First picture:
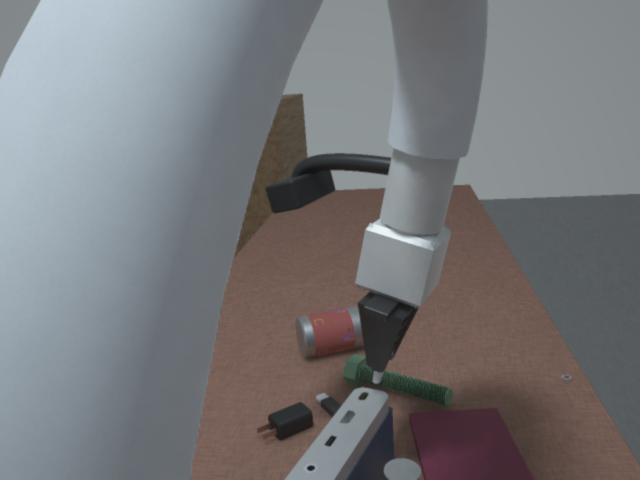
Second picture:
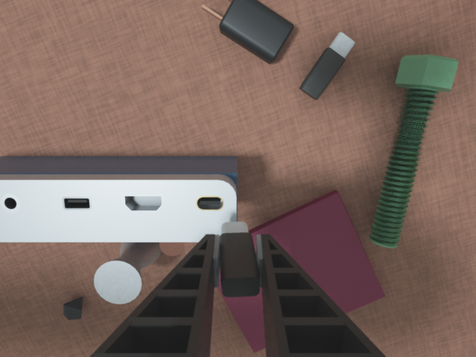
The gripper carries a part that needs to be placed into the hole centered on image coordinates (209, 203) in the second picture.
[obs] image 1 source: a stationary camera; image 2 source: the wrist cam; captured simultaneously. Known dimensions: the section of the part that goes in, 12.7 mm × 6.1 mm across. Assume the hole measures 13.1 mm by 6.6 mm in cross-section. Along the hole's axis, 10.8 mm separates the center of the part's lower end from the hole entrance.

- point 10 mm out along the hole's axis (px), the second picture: (208, 209)
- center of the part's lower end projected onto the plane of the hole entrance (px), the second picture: (234, 219)
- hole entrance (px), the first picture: (363, 396)
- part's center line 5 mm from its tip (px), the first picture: (378, 375)

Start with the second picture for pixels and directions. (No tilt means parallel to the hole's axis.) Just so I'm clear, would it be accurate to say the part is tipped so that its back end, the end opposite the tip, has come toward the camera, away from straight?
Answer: No

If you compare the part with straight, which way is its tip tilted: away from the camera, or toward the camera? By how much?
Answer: Toward the camera, 9.5 degrees
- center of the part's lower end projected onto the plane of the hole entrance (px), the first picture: (377, 390)
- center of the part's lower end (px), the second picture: (234, 227)

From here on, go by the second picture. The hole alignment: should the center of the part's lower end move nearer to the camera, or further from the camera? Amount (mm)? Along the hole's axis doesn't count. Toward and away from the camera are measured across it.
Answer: 6.8 mm nearer

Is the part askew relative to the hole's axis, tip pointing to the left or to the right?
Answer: left

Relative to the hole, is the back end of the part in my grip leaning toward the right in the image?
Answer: Yes
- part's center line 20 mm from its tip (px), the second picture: (237, 251)
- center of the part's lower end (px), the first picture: (377, 380)
